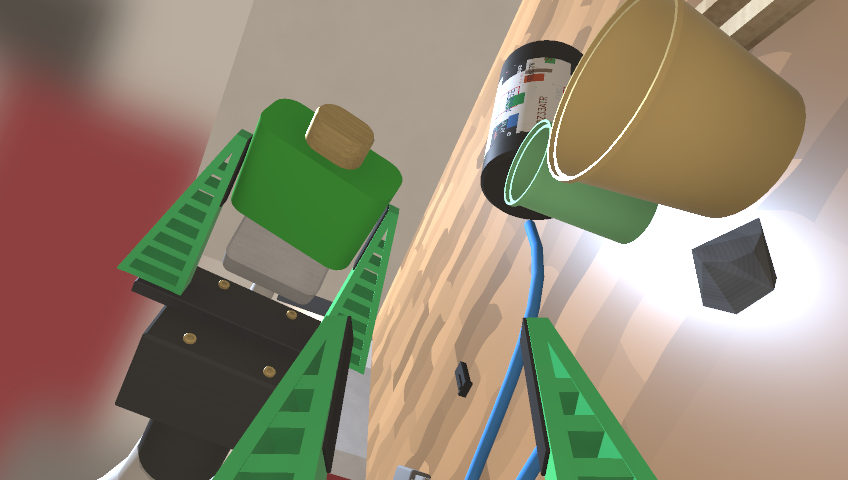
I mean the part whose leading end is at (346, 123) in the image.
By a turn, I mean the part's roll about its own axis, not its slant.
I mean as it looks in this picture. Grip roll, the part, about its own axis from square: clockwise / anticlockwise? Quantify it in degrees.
9.7 degrees clockwise

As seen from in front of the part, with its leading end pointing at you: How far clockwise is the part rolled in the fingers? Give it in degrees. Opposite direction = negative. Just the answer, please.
+9.7

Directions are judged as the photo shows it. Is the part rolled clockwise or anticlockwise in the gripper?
Clockwise
